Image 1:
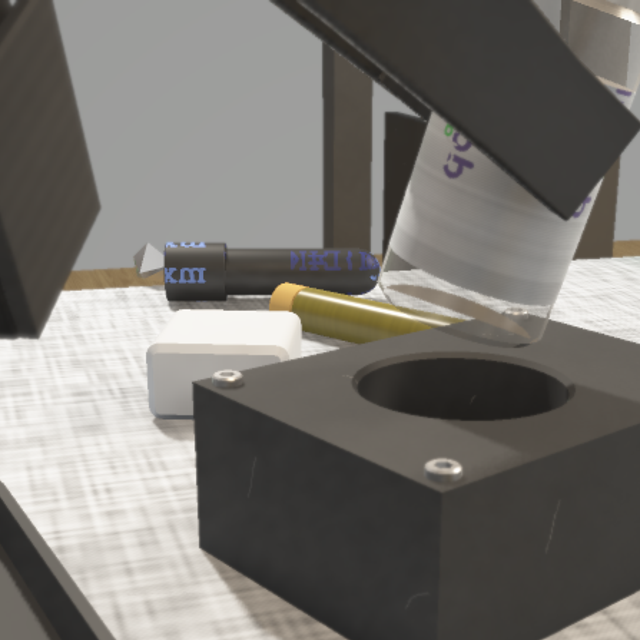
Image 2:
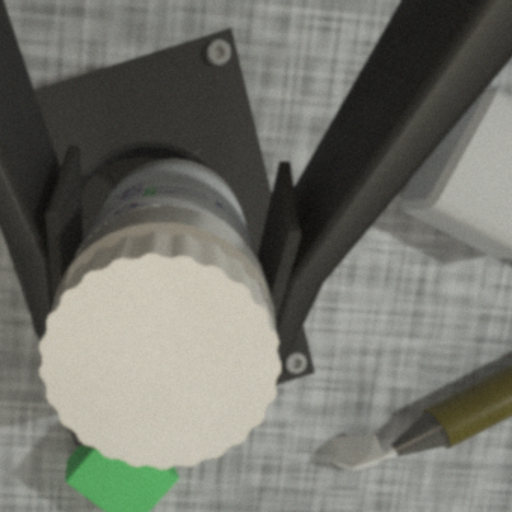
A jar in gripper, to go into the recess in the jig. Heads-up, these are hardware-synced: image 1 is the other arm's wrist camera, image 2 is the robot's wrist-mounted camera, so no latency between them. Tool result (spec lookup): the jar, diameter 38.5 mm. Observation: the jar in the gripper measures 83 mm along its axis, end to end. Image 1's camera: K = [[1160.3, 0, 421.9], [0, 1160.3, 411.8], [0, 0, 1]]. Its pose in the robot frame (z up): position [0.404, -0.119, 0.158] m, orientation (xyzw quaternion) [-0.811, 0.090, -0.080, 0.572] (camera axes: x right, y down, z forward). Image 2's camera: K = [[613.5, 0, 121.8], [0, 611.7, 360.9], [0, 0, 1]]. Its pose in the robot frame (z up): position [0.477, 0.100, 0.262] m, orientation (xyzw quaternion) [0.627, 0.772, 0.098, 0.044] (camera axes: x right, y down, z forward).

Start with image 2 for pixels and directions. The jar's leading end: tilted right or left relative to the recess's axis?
right

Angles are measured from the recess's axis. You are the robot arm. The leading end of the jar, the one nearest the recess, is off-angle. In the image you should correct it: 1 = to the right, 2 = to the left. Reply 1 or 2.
2

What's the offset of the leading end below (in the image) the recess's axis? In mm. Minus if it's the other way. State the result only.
0

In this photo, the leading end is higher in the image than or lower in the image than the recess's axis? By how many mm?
0 mm

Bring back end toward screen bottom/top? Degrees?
Toward screen top, 14°
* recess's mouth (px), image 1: (463, 383)
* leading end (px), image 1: (457, 315)
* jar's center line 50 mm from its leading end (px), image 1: (535, 94)
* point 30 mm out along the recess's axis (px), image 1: (468, 249)
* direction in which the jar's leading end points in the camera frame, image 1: [-0.31, 0.89, 0.34]
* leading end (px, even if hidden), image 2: (171, 231)
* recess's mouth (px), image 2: (148, 229)
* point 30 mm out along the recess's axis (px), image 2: (160, 229)
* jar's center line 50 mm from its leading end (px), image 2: (164, 294)
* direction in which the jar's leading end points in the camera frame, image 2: [0.10, -0.44, 0.89]
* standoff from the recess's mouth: 14 mm
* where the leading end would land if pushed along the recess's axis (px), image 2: (164, 231)
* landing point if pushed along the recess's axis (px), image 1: (455, 376)
